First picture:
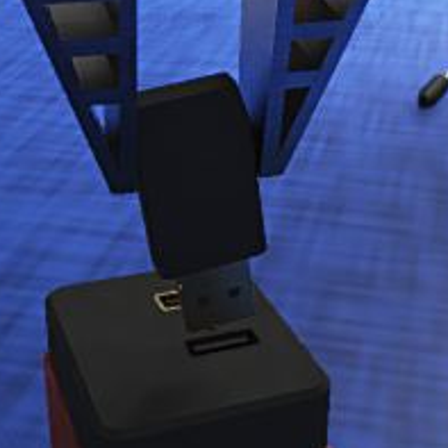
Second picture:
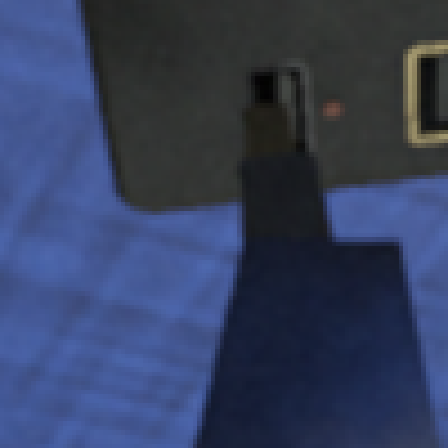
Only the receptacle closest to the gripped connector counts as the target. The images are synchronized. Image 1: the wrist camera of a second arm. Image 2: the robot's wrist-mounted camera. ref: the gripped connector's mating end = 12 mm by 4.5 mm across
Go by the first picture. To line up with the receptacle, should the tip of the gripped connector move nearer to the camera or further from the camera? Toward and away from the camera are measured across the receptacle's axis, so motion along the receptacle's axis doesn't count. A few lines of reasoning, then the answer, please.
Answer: The first picture: tip at (219, 317), receptacle at (222, 342)
The second picture: tip at (266, 152), receptacle at (280, 114)
Let g be the gap along the axis, d the offset away from the first picture's camera, and s the offset to the right in the first picture
s ≈ -0.5 mm
In the first picture it looks 4.1 mm out along the axis: 0.84 g + 0.55 d = 4.1
In the second picture it looks -2.0 mm across the axis (right is positive): 0.92 d - 0.39 s = -2.0
Solving: g = 6.4 mm, d = -2.4 mm
Answer: Further
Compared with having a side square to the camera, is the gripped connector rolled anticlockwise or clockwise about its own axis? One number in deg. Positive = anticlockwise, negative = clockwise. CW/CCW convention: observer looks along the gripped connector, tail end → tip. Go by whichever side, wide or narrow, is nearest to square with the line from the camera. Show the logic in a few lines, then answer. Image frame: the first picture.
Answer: Across its tip, its midline runs from (185, 327) to (253, 308)
Square to the camera, that would run from (184, 323) to (255, 311)
So it's rolled about 10° anticlockwise
Answer: 10
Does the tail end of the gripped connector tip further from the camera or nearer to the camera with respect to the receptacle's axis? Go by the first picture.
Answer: Nearer
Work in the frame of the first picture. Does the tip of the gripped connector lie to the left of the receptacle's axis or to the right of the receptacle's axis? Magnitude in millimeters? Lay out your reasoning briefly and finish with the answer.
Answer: Tip at (219, 317), receptacle at (222, 342)
Gap along the axis ≈ 6.5 mm
Pushed straight in, it lands at (219, 350)
Its miss has a component of 2.7 px to the left
Scale that way ≈ 5.79 px/mm
Offset = 2.7 / 5.79 = 0.5 mm
Answer: 0.5 mm left
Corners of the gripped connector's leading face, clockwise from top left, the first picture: (182, 320), (249, 301), (257, 315), (189, 334)
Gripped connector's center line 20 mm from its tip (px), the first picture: (202, 214)
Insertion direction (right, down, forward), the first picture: [-0.02, 0.89, 0.45]
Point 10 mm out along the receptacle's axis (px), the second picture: (291, 183)
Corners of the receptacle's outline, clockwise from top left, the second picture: (250, 72), (301, 65), (308, 153), (259, 160)
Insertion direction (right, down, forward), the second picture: [-0.17, -0.70, 0.69]
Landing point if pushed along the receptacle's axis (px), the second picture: (259, 108)
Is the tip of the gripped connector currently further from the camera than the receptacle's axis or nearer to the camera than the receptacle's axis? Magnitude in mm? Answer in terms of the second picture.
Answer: 1.3 mm nearer
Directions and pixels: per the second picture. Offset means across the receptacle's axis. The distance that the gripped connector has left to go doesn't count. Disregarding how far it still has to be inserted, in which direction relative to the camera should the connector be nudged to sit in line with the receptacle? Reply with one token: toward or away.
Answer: away
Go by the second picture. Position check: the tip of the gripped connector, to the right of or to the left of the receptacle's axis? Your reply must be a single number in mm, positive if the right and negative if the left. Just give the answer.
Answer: -2.0
